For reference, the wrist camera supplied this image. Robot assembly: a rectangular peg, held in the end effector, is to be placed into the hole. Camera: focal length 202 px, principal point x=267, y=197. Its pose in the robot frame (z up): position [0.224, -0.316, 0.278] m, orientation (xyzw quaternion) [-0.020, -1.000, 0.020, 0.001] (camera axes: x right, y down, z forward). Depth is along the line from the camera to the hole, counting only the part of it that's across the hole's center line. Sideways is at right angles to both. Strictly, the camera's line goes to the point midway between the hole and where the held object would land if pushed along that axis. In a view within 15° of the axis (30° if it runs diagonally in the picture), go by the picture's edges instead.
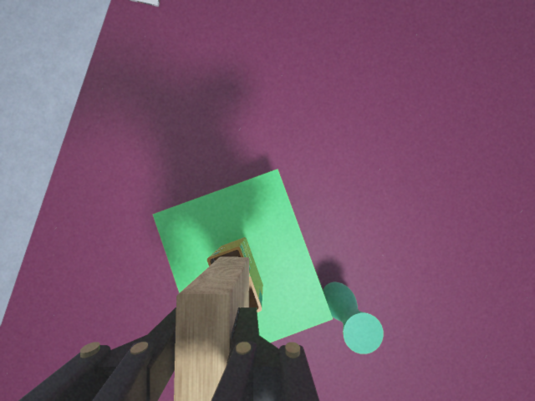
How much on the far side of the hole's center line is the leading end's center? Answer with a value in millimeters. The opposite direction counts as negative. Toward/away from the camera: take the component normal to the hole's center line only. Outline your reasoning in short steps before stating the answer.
Leading end at x=233, y=289, hole at x=234, y=284
Gap along the axis ≈ 4.7 mm
Pushed straight in, it lands at x=234, y=286
Its miss has a component of 1.9 px away from the camera
Scale that way ≈ 1.54 px/mm
Offset = 1.9 / 1.54 = 1.2 mm
Final answer: 1.2
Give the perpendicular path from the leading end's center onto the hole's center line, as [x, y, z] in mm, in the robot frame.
[0.3, -1.5, 0.0]
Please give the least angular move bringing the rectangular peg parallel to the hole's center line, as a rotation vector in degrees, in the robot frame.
[-1, -2, 0]
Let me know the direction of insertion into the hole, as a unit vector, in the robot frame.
[0.00, 0.00, -1.00]
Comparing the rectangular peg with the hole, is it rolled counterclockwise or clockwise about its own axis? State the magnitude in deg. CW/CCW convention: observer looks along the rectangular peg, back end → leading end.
20 degrees clockwise
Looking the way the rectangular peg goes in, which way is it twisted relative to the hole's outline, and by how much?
Clockwise, 20°
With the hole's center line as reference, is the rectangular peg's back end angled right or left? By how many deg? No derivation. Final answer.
2 degrees left
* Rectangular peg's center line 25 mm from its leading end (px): x=223, y=308
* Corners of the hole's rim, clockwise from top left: x=209, y=259, x=238, y=249, x=259, y=309, x=230, y=319
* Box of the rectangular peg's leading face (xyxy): [217, 256, 249, 322]
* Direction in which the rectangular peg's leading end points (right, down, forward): [0.03, 0.05, 1.00]
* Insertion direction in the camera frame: [0.00, 0.04, 1.00]
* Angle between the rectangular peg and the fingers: 4 degrees
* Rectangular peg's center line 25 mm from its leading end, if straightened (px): x=225, y=309
